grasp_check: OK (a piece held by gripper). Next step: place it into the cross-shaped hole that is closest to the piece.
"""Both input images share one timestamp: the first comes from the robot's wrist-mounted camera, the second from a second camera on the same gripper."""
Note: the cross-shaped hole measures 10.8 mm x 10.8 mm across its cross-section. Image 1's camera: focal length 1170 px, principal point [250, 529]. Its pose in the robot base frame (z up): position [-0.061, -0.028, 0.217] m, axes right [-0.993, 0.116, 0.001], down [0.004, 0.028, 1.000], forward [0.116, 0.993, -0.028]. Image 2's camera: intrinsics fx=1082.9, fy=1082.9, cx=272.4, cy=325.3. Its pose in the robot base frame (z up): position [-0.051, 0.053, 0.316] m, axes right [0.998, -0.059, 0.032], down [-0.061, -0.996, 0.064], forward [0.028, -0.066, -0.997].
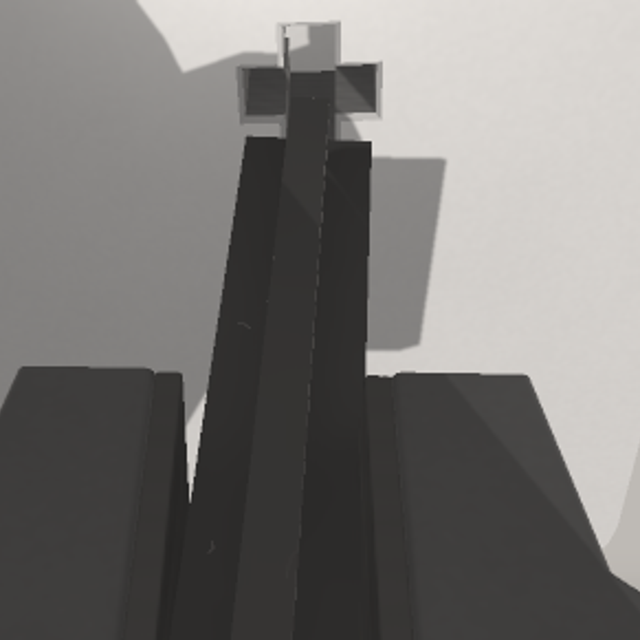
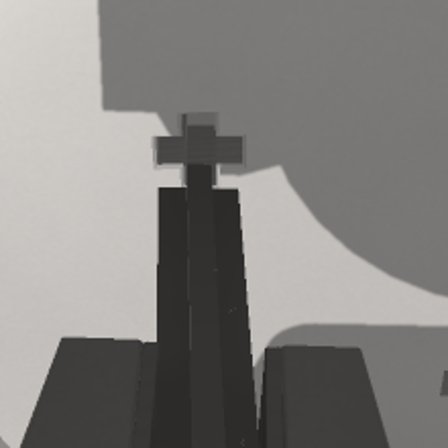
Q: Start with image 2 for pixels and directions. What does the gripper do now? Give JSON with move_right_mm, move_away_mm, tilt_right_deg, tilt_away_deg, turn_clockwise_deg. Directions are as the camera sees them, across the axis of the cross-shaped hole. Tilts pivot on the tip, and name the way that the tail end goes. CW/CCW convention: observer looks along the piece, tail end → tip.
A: {"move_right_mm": 0.0, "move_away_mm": 0.0, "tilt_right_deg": -2, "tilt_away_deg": 1, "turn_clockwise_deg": -3}
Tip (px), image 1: [308, 155]
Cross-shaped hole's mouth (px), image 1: [309, 93]
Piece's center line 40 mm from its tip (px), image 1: [271, 568]
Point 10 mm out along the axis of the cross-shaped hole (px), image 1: [308, 159]
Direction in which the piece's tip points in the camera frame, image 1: [0.08, -0.76, 0.64]
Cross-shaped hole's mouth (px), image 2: [199, 152]
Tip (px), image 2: [198, 197]
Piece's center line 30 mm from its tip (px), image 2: [204, 376]
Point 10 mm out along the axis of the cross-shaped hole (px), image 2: [198, 201]
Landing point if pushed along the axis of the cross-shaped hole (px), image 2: [199, 152]
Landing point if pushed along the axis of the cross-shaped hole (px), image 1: [309, 93]
